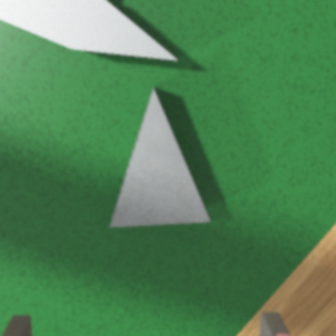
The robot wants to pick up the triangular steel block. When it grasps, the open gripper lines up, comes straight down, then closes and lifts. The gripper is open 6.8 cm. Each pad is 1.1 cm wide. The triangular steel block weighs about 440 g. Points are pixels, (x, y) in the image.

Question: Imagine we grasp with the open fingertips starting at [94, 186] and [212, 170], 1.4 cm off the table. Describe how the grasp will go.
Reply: It's held firmly, and lifts cleanly.
